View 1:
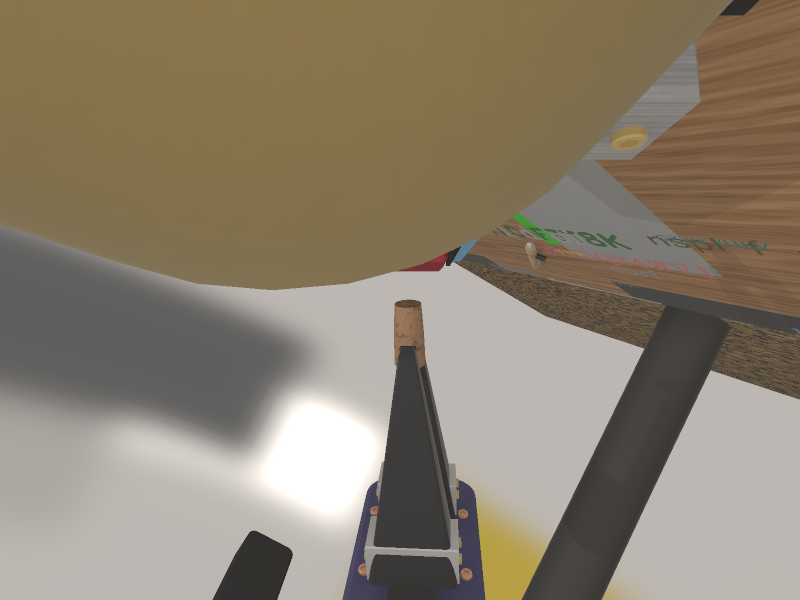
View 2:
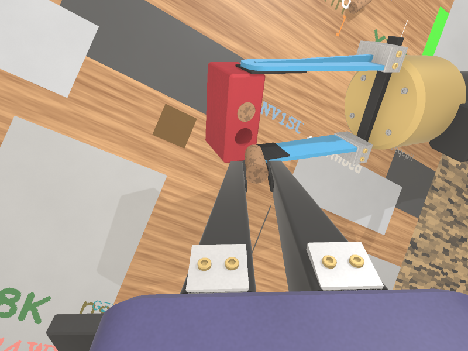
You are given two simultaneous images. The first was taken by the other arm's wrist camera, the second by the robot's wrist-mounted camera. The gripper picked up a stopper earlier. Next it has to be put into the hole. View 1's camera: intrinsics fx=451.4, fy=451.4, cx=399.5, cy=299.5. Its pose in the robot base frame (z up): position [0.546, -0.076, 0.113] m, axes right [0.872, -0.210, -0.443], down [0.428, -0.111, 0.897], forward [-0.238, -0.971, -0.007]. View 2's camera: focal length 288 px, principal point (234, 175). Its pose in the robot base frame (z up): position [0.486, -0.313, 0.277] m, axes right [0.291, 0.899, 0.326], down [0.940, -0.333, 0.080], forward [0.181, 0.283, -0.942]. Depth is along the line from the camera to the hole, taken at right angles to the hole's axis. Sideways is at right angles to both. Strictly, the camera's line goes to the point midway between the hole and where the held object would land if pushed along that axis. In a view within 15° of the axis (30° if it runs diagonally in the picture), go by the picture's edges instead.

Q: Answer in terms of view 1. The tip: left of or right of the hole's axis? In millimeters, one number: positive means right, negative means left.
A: +4
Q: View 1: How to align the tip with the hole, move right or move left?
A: Left
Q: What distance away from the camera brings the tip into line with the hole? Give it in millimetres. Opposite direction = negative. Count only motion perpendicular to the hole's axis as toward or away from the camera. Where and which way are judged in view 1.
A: 0
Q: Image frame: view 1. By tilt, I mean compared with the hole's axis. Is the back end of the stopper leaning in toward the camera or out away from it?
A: away
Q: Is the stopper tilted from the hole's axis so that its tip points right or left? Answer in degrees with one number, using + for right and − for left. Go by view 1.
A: -2
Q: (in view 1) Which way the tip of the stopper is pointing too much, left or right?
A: It points too much to the left.
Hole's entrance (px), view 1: (397, 266)
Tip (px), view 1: (407, 303)
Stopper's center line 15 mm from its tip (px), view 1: (409, 339)
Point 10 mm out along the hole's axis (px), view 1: (397, 292)
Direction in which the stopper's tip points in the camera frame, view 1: [-0.04, -0.95, -0.30]
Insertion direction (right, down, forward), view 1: [0.00, -0.99, 0.11]
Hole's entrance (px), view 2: (243, 137)
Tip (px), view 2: (253, 152)
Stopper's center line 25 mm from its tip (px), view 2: (256, 174)
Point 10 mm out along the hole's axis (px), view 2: (250, 143)
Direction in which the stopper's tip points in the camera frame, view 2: [-0.02, -0.55, 0.83]
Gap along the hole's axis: 15 mm
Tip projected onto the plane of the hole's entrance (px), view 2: (243, 142)
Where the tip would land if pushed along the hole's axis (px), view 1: (407, 266)
